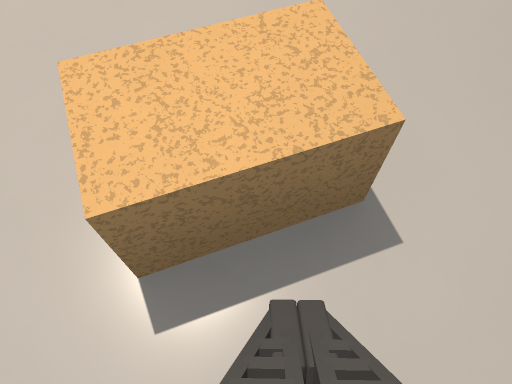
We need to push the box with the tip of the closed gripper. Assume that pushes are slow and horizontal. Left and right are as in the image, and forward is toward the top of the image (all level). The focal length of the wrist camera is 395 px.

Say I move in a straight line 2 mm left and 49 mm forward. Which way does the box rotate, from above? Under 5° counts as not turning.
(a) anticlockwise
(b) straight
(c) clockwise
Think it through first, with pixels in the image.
The push goes from (295, 315) to (283, 153).
In the image, it goes mostly up.
The center of mass is at (228, 139). Projected to the push's height, it's at (229, 153).
The push's line passes right of the center of mass.
Pushing up, right of the center of mass, turns it counterclockwise.
Answer: a

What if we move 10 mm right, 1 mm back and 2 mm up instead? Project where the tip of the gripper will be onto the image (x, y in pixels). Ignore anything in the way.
(339, 316)

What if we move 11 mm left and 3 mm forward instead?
(252, 301)

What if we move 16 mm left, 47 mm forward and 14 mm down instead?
(239, 182)
